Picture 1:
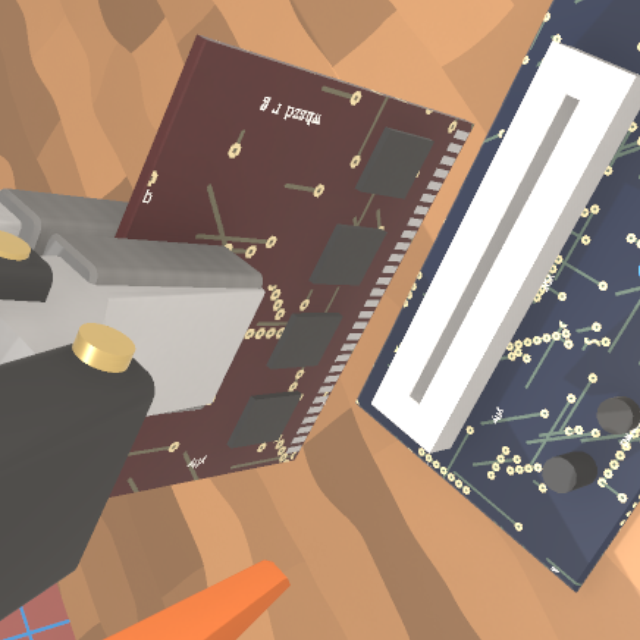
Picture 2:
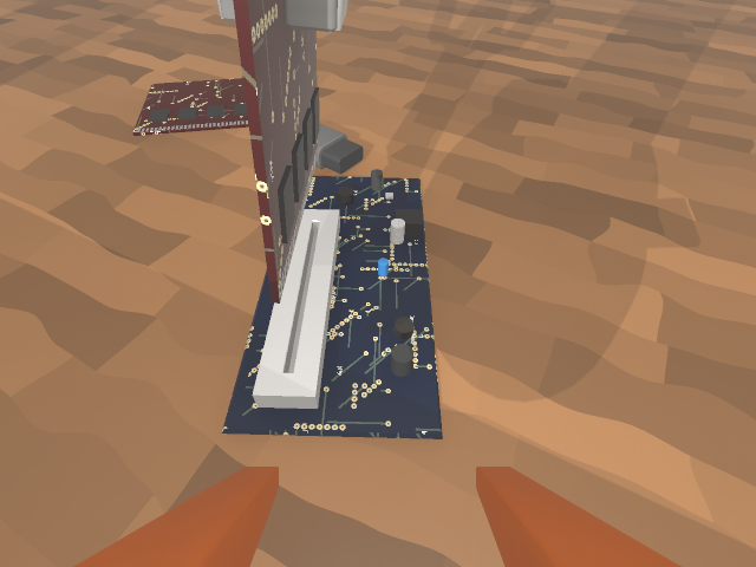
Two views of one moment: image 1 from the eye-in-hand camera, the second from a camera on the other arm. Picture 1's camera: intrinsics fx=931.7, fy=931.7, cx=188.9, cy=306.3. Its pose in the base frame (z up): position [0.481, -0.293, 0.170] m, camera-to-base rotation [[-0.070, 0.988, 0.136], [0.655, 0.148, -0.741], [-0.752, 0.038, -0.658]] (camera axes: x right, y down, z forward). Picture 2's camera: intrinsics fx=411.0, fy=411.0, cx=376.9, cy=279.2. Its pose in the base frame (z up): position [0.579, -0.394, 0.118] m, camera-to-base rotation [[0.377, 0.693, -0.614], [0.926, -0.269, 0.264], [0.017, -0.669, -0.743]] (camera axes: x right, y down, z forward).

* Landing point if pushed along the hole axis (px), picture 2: [312, 298]
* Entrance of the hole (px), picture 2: [304, 284]

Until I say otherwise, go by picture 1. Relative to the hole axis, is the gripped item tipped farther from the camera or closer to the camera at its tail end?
Closer

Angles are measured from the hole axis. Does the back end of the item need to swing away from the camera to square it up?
Yes
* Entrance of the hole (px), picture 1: [487, 260]
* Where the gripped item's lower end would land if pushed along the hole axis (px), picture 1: [487, 295]
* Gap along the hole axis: 32.3 mm
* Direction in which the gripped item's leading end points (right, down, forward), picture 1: [0.68, 0.00, 0.73]
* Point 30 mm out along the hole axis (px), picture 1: [383, 261]
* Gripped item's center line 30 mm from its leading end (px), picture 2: [293, 86]
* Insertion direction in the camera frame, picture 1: [0.75, -0.04, 0.66]
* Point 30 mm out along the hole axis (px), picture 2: [290, 208]
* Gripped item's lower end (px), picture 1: [374, 302]
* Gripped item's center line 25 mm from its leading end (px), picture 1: [276, 301]
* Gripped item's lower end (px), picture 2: [299, 214]

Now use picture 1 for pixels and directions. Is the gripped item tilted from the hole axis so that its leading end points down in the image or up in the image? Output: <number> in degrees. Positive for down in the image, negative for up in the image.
2.1

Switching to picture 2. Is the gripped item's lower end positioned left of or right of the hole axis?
Right

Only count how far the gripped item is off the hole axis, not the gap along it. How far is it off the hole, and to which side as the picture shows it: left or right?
1.9 mm to the right
